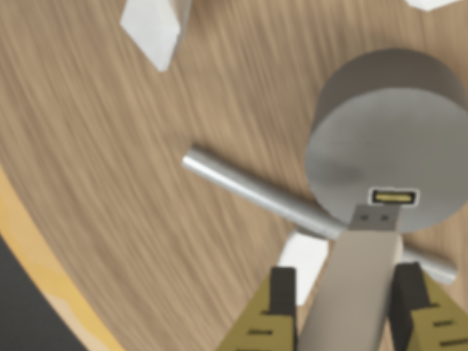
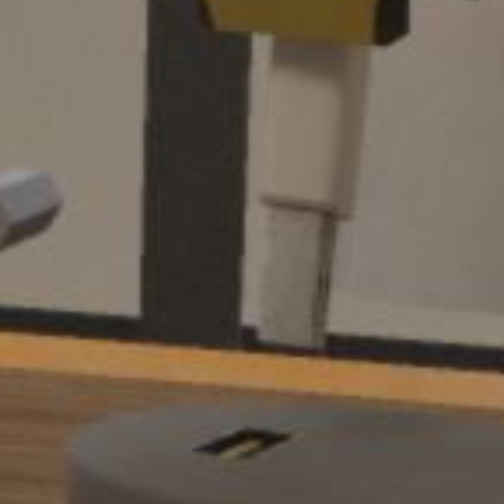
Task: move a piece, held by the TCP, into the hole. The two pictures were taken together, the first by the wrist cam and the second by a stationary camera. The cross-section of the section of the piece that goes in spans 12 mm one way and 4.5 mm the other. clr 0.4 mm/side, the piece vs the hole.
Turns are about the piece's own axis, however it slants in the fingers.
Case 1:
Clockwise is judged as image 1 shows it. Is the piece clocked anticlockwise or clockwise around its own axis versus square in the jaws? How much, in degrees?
Anticlockwise, 13°
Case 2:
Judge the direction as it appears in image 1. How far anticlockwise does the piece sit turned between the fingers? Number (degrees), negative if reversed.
13
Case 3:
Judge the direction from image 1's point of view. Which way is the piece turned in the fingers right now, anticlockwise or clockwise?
Anticlockwise
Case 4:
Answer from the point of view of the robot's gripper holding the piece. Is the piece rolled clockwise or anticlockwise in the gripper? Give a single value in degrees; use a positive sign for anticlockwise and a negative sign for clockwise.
13
